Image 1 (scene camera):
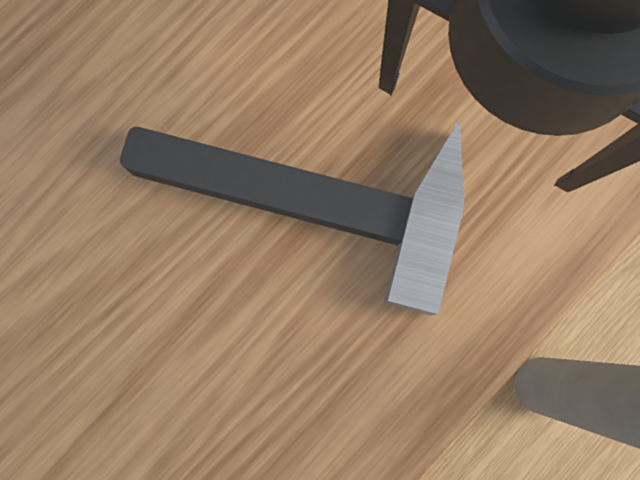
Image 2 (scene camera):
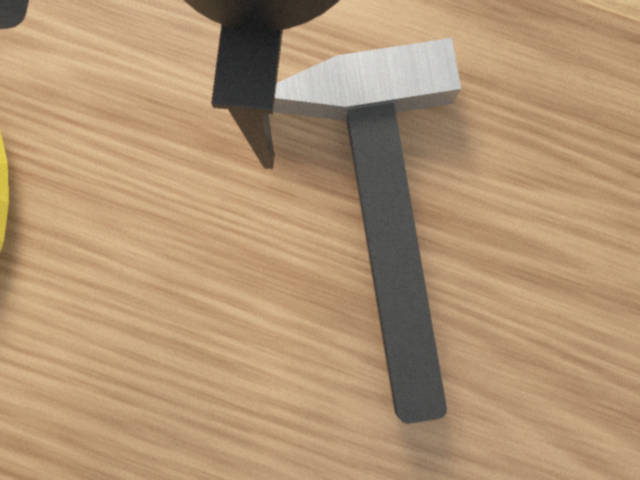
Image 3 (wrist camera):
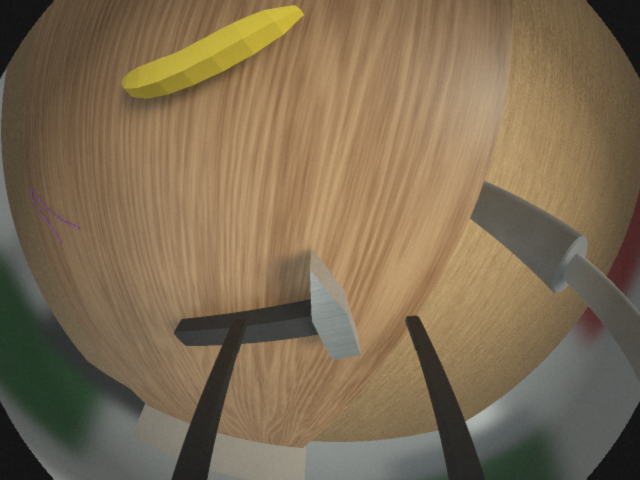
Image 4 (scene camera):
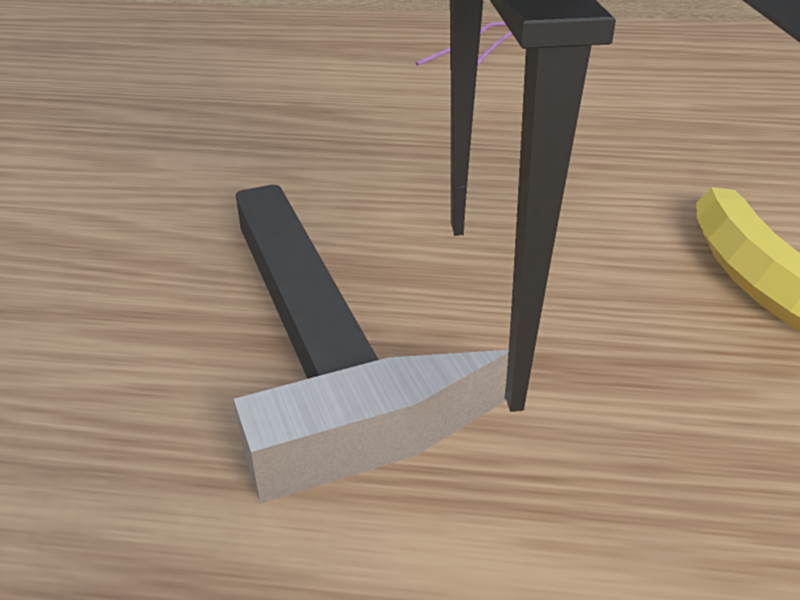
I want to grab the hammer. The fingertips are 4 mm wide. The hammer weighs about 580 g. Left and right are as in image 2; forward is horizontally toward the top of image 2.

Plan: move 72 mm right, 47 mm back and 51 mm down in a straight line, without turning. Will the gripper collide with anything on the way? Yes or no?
Yes
